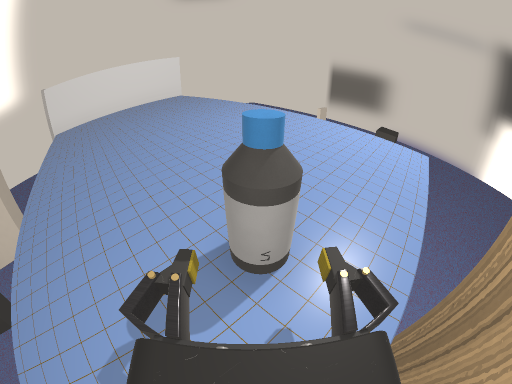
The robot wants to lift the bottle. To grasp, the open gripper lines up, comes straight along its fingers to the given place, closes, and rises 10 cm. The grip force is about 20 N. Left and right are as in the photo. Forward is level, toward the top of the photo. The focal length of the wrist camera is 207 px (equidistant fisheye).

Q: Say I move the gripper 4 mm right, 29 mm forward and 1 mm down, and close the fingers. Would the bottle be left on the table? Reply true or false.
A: true

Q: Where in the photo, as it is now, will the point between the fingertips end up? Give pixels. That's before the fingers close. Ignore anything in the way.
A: [263, 227]

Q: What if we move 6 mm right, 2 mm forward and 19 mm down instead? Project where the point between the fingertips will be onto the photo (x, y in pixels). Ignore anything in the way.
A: [266, 271]

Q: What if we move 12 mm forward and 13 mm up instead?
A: [259, 230]

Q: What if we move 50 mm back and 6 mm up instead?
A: [260, 330]

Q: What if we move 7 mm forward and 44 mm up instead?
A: [260, 194]

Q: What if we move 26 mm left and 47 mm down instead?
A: [226, 290]

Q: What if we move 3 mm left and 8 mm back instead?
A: [254, 267]

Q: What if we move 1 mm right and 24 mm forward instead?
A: [259, 231]

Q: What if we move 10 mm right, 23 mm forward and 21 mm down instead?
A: [270, 249]
